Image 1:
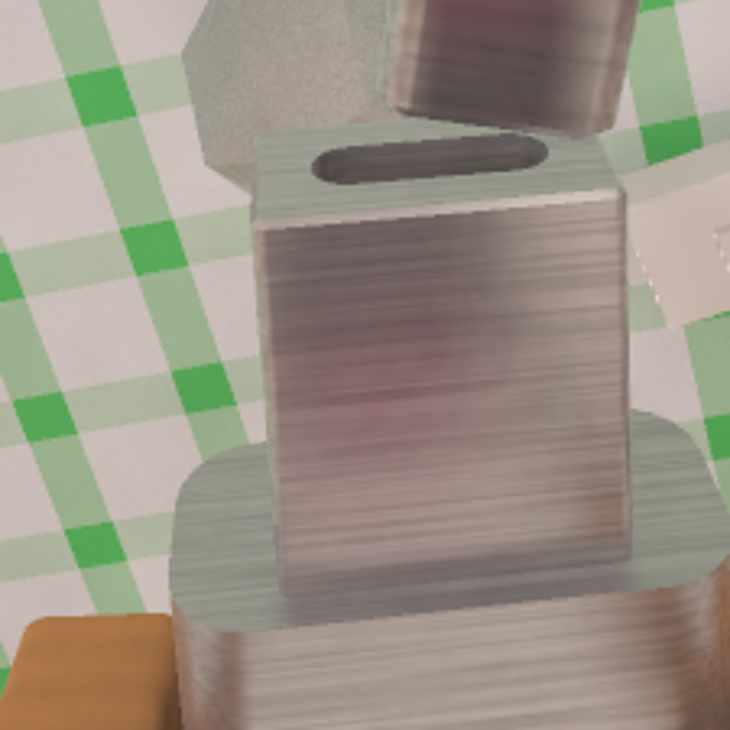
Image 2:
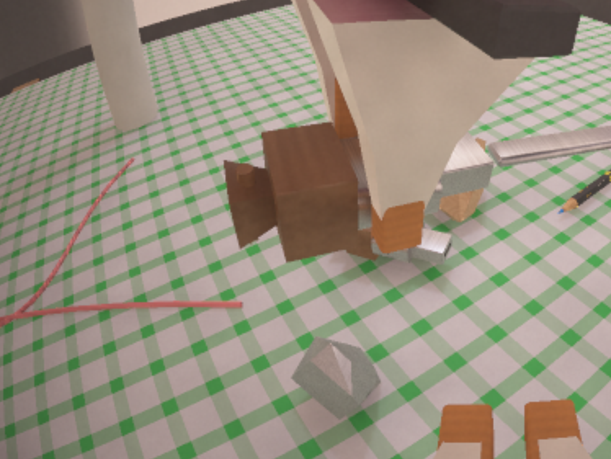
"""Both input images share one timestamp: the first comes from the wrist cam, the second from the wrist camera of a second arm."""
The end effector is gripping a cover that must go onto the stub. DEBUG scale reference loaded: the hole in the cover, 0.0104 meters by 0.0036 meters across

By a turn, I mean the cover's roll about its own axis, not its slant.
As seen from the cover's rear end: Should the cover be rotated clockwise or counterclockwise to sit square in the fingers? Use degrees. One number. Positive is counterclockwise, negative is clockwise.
5
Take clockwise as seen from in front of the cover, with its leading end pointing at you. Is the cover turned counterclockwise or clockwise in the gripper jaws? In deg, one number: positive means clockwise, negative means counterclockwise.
-5
